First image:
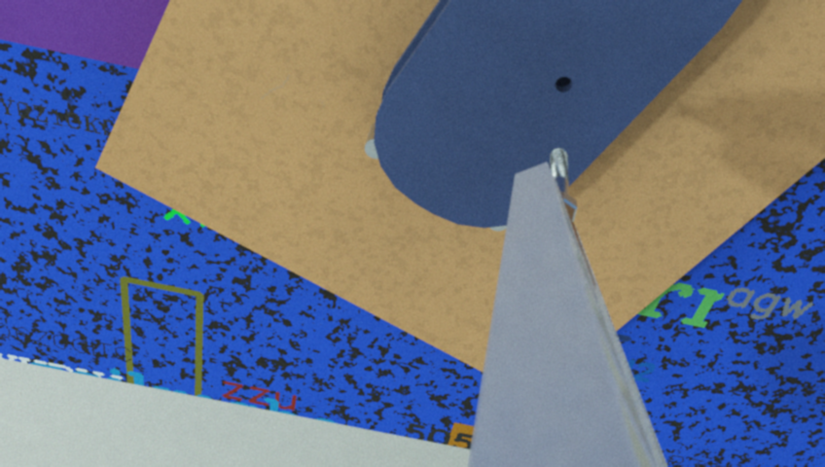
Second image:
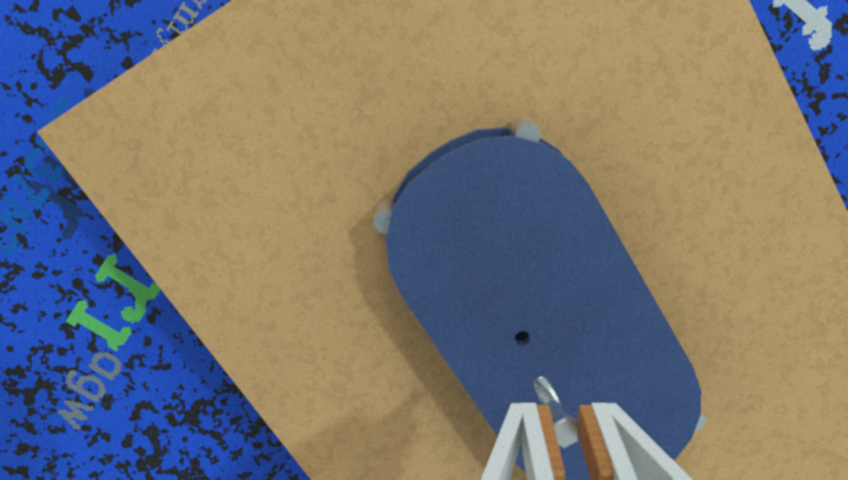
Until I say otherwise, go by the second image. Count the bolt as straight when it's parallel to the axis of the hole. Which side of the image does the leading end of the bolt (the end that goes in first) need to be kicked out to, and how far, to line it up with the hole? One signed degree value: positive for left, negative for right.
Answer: -2°

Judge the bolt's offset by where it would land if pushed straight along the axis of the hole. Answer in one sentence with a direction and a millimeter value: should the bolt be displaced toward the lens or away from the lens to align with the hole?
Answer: It should be displaced 2.8 mm away from the lens.

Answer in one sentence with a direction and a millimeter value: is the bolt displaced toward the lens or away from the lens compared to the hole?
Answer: It is displaced 2.8 mm toward the lens.

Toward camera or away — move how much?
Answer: 2.8 mm away from the camera.

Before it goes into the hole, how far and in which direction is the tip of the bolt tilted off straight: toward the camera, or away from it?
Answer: 2° away from the camera

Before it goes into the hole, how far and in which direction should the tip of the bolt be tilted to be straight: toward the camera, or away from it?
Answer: 2° toward the camera
